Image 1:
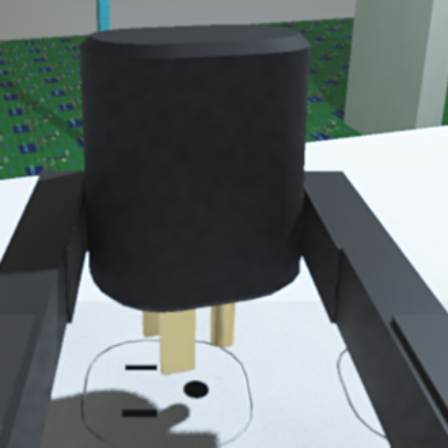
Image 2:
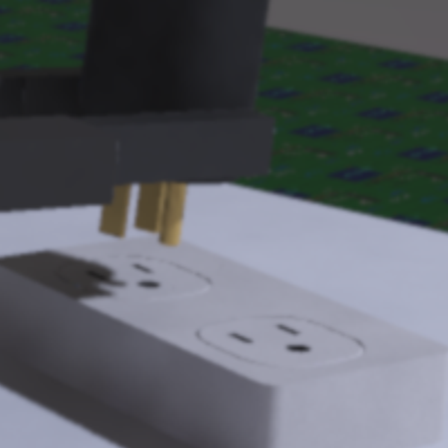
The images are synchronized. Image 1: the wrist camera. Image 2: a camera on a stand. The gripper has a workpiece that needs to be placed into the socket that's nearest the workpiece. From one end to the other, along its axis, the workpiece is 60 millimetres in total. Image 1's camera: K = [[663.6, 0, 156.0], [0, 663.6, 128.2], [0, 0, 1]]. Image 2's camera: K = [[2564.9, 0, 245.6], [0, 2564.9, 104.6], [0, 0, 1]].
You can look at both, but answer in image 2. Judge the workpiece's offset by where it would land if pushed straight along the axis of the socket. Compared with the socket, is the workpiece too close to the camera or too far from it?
Too close
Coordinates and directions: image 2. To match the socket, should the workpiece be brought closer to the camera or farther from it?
Farther
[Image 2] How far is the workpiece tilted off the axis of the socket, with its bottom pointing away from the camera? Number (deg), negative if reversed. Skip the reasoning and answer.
-4
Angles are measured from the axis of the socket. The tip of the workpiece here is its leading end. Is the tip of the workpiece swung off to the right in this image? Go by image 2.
No.
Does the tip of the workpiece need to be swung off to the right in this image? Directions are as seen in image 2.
Yes.
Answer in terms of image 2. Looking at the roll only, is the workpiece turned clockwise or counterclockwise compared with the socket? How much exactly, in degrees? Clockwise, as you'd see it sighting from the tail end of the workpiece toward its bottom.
Counterclockwise, 16°
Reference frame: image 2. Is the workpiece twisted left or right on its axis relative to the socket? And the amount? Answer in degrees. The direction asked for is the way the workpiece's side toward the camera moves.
Right, 16°
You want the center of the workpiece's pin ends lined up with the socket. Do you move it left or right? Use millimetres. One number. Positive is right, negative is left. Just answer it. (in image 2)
-2.6
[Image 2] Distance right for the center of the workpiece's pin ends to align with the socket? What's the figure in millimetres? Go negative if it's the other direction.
-2.6
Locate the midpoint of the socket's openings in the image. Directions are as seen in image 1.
x=166, y=389
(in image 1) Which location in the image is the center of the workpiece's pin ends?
x=193, y=348
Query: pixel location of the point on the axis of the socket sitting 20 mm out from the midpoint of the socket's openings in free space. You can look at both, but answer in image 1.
x=166, y=303
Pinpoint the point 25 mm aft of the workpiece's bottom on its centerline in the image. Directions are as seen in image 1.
x=193, y=226
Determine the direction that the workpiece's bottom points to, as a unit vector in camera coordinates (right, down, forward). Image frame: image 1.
[0.01, 0.97, 0.25]
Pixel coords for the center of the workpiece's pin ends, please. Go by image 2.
x=147, y=238
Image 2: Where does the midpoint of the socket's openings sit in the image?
x=133, y=277
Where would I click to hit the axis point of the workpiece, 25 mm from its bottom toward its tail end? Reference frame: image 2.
x=162, y=127
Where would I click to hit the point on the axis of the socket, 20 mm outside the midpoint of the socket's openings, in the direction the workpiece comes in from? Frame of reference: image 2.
x=138, y=190
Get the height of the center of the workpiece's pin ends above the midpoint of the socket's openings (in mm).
10.4 mm
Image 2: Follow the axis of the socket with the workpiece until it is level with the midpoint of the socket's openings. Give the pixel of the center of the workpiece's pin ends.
x=144, y=284
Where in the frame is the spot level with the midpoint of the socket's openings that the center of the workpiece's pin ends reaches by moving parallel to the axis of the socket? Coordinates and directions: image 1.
x=192, y=391
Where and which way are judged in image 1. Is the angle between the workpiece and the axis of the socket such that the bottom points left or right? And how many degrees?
Right, 1°
